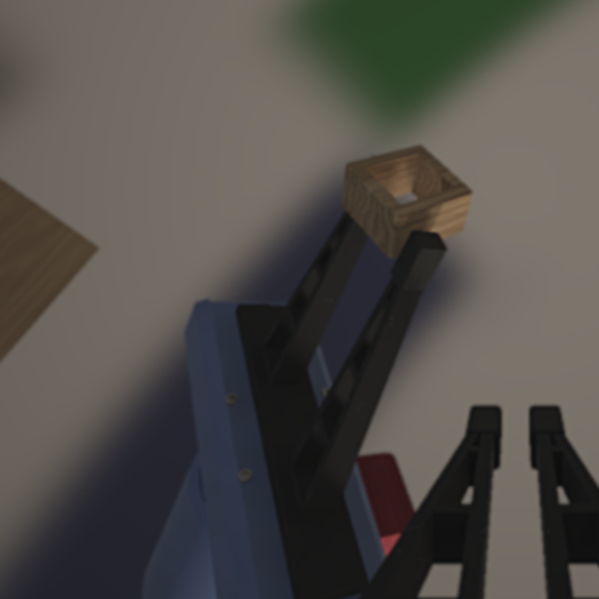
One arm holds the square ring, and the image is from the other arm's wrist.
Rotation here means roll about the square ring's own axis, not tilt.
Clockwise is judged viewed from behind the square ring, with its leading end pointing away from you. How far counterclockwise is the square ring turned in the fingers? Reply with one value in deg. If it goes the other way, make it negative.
-15

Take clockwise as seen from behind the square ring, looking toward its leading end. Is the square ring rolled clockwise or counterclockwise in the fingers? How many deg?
clockwise, 15 deg

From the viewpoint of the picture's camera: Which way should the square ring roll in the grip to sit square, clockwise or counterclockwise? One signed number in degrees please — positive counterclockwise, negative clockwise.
-15

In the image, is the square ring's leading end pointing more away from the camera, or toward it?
toward
